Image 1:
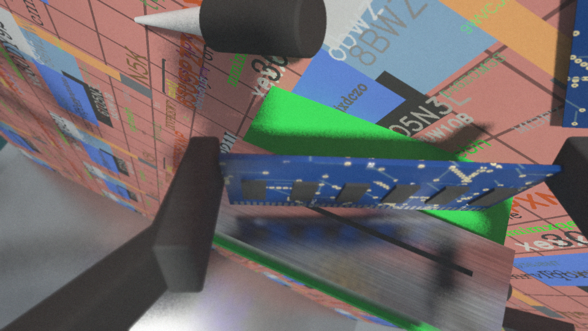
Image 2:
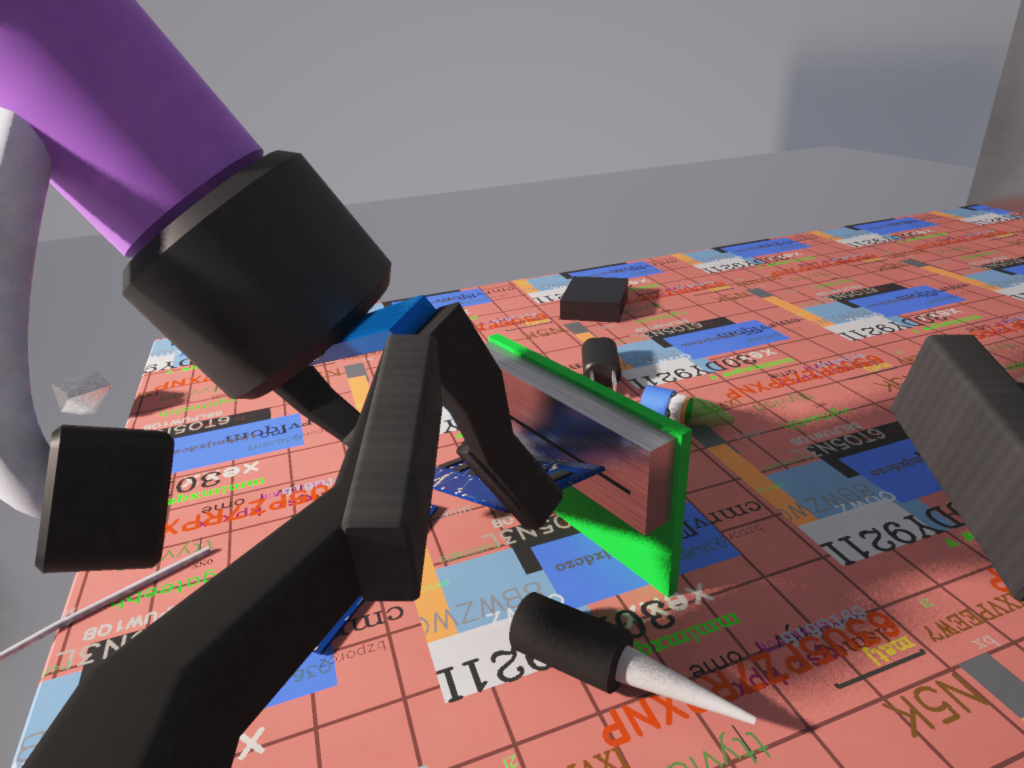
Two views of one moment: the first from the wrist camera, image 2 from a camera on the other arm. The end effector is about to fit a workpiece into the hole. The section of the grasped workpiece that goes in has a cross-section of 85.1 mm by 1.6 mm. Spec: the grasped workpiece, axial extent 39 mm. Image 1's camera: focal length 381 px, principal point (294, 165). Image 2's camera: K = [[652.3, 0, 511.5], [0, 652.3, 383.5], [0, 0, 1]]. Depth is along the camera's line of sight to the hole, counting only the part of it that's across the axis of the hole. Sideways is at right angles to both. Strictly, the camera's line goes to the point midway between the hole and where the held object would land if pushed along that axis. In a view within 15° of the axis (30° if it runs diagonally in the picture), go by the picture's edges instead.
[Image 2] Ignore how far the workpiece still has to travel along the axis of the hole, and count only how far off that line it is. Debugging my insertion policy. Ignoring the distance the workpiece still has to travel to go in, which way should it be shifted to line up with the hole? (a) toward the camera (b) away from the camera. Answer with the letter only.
a
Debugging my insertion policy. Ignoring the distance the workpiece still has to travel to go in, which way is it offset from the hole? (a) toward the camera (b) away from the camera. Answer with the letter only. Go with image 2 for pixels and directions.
b
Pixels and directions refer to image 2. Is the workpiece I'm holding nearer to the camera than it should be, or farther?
It's farther than it should be.
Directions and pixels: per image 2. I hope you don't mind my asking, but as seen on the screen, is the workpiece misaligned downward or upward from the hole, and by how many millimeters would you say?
Downward, 3.4 mm
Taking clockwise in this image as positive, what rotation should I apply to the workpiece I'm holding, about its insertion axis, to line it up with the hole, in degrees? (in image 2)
+23°
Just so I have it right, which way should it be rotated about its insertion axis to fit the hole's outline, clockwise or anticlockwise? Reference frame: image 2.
Clockwise
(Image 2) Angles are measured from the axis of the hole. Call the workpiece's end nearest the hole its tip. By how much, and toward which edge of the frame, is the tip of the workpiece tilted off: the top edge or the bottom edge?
3° toward the bottom edge
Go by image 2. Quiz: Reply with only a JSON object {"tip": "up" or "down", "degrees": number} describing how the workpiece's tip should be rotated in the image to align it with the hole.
{"tip": "up", "degrees": 3}
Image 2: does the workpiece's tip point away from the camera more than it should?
no
